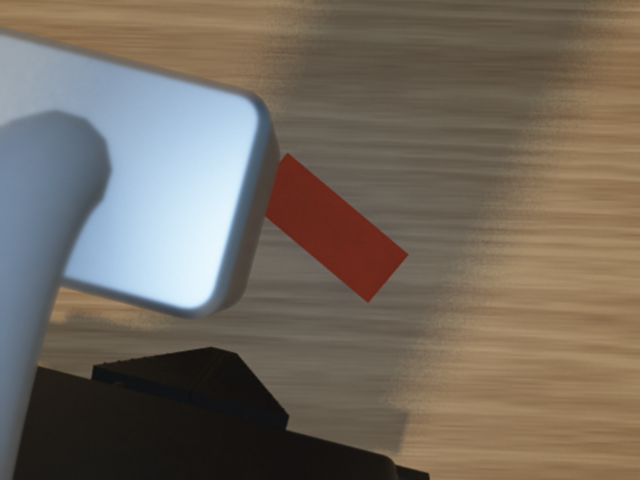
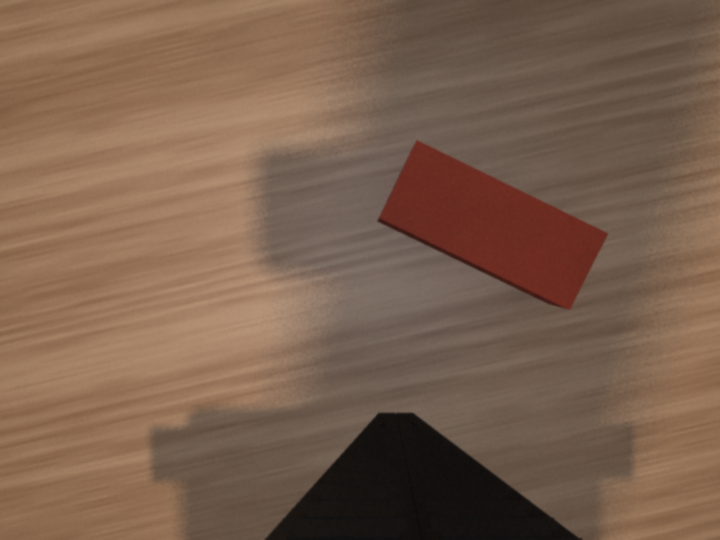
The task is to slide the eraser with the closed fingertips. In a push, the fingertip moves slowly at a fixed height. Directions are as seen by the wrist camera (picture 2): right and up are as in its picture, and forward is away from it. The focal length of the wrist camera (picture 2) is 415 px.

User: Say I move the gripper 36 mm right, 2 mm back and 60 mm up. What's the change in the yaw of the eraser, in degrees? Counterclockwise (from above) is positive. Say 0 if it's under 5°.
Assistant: 41
